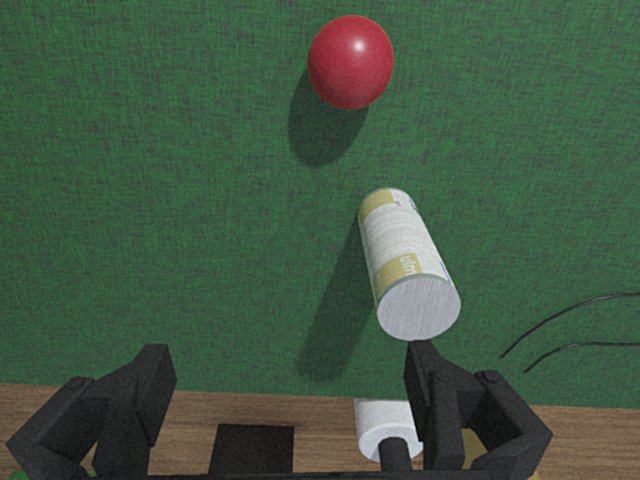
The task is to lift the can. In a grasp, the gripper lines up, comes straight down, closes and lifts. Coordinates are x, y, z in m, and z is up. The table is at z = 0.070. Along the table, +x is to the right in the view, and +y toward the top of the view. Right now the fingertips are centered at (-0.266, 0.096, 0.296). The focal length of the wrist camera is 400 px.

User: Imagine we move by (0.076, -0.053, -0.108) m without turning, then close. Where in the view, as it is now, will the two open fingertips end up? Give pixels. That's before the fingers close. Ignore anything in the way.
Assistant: (350, 289) and (477, 287)

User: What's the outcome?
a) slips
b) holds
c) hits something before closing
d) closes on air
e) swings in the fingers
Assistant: b
